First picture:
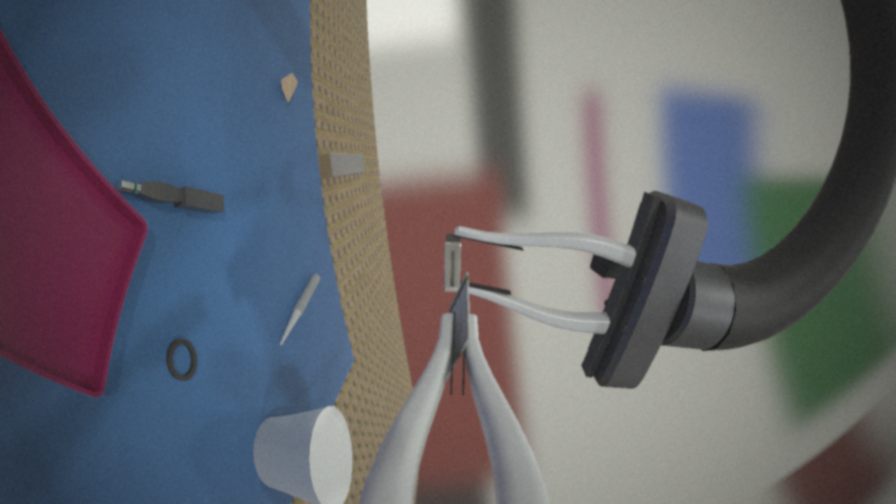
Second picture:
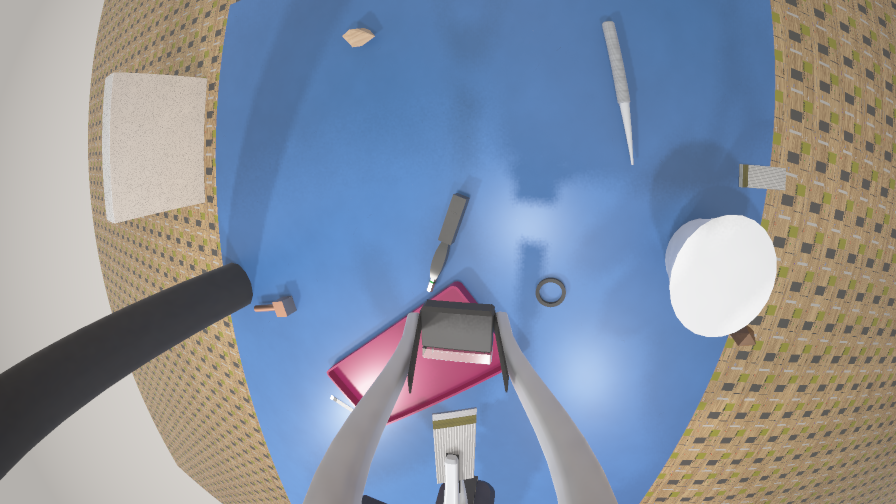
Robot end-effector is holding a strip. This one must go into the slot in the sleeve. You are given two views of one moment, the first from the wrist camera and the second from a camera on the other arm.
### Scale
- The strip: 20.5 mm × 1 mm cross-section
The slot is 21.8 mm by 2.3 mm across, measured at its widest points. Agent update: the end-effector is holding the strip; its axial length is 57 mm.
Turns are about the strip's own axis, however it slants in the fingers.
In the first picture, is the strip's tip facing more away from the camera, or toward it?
Away

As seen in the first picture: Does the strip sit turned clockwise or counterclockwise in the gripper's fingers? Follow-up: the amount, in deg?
Clockwise, 23°

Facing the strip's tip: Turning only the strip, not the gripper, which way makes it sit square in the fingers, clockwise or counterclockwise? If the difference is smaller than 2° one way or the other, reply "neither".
Clockwise

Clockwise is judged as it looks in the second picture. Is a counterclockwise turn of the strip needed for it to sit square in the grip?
No

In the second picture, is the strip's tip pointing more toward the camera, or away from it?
Toward
